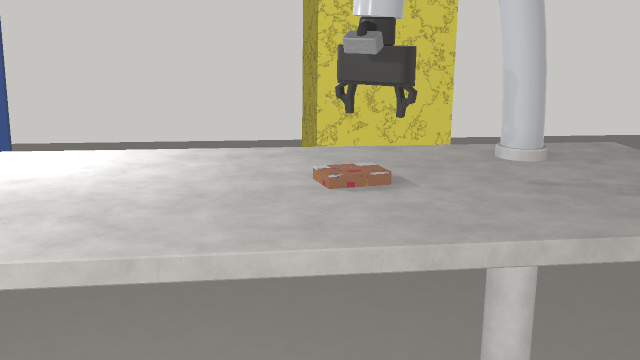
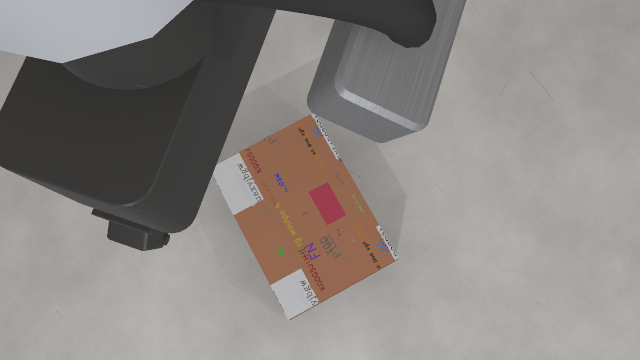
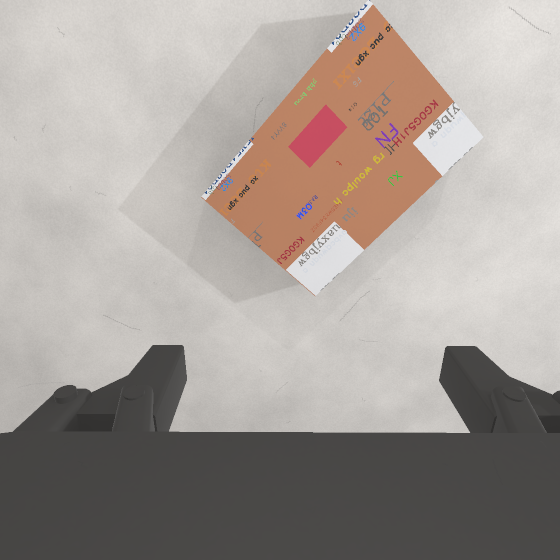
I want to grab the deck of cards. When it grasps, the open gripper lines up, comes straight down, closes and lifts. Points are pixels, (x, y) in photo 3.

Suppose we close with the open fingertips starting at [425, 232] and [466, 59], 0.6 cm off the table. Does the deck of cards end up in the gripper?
No.
